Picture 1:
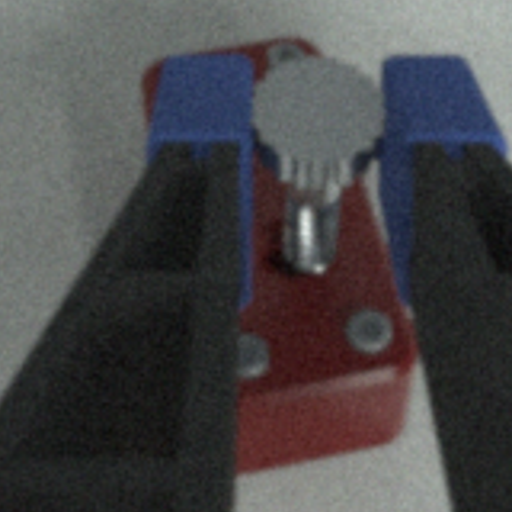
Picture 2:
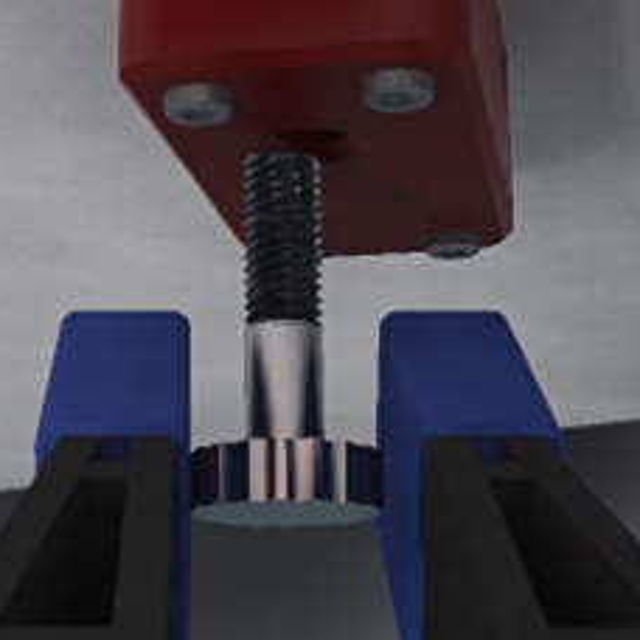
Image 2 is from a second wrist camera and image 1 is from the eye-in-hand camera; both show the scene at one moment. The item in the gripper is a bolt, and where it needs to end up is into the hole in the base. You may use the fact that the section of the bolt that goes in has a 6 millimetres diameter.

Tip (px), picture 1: [311, 251]
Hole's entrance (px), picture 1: [291, 247]
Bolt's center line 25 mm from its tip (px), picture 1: [317, 119]
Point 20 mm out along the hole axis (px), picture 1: [294, 145]
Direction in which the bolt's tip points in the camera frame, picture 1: [0.00, 0.69, 0.73]
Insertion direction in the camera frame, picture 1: [0.00, 0.69, 0.73]
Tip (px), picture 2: [281, 160]
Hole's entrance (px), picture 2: [310, 147]
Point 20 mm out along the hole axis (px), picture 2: [314, 403]
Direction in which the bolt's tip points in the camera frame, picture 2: [0.00, -0.96, 0.28]
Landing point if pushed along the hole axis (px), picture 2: [281, 141]
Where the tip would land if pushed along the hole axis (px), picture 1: [310, 258]
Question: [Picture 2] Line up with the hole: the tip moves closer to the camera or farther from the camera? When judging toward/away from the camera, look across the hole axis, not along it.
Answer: Farther
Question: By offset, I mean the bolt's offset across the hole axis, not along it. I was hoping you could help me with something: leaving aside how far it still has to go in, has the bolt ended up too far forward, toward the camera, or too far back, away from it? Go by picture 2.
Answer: forward
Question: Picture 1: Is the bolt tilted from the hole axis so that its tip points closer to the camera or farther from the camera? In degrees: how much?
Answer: 0°
